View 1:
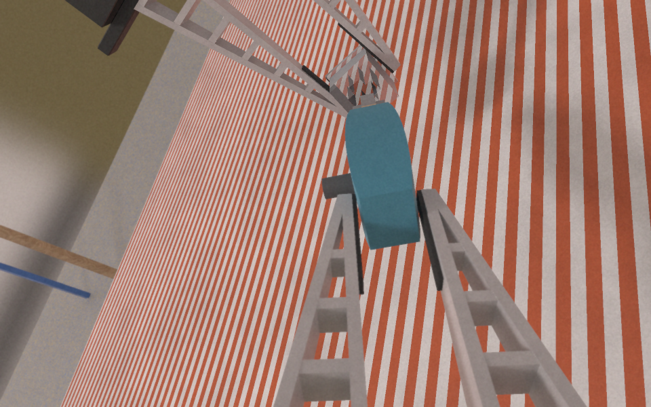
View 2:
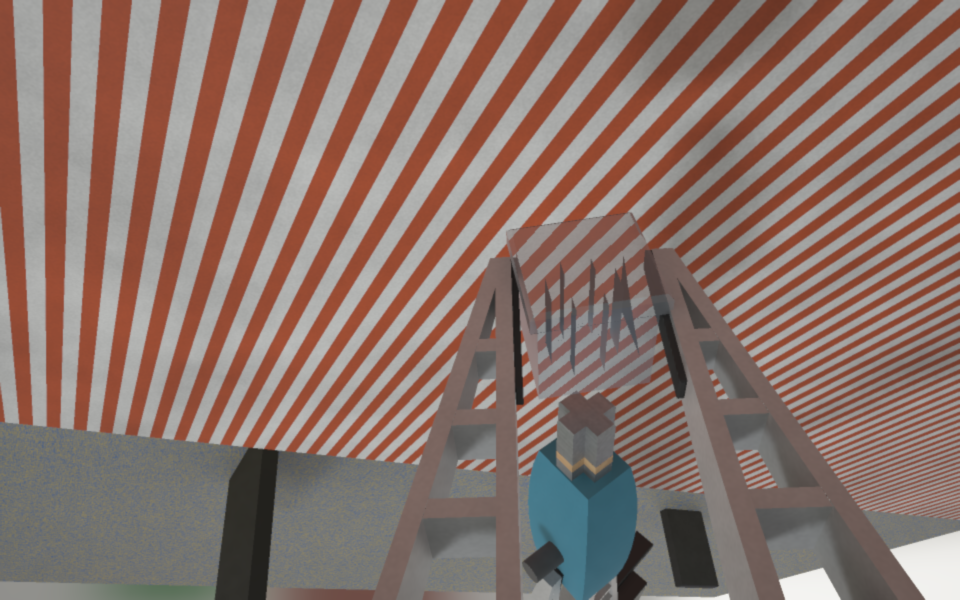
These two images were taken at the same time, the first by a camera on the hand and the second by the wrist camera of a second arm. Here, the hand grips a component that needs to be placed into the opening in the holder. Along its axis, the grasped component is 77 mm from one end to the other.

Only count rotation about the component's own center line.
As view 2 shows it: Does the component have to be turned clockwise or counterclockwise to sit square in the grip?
counterclockwise
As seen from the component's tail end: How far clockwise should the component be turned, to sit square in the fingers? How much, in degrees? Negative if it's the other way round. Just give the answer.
8
